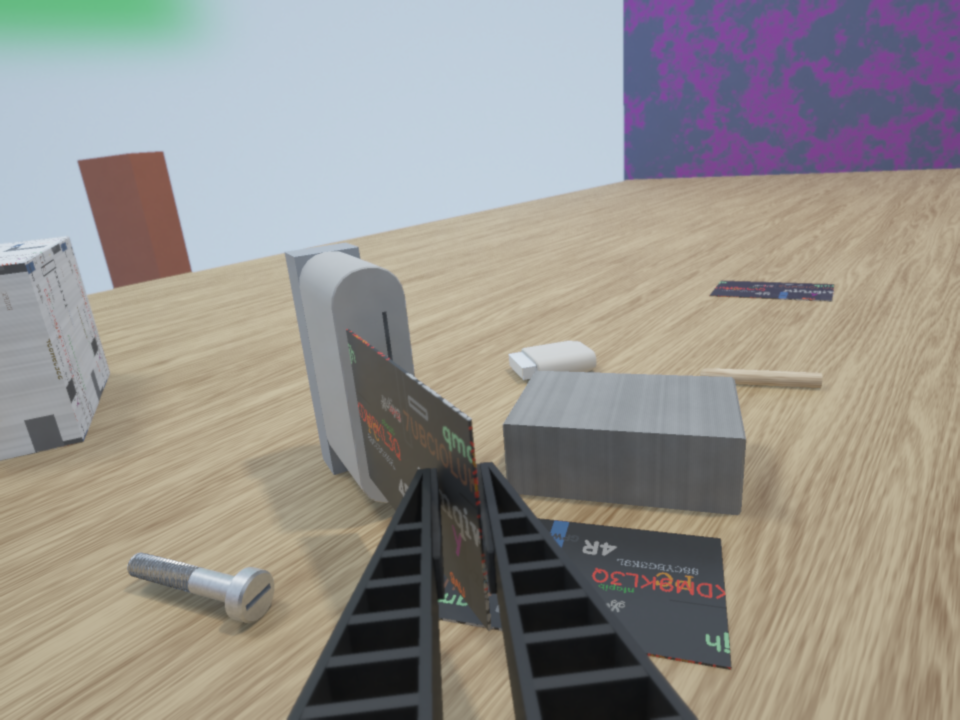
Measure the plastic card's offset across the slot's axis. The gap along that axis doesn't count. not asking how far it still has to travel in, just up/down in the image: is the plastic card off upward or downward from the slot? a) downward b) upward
a
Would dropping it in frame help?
No
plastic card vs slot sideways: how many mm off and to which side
14 mm, left
